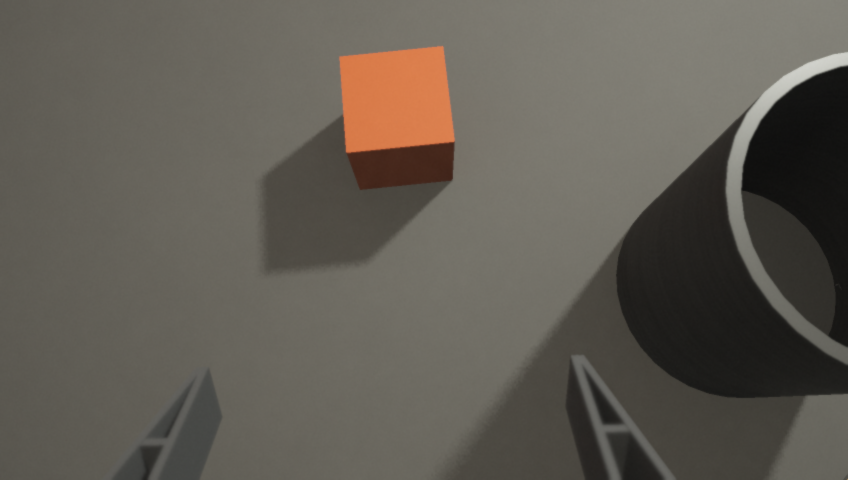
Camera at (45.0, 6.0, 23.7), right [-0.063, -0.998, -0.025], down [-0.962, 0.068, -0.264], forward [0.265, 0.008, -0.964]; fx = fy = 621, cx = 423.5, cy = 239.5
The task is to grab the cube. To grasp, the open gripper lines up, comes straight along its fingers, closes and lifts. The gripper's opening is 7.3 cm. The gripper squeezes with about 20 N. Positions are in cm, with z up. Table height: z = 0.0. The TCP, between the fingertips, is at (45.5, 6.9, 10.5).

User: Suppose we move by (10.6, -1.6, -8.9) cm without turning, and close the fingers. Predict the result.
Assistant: It's held firmly, and lifts cleanly.
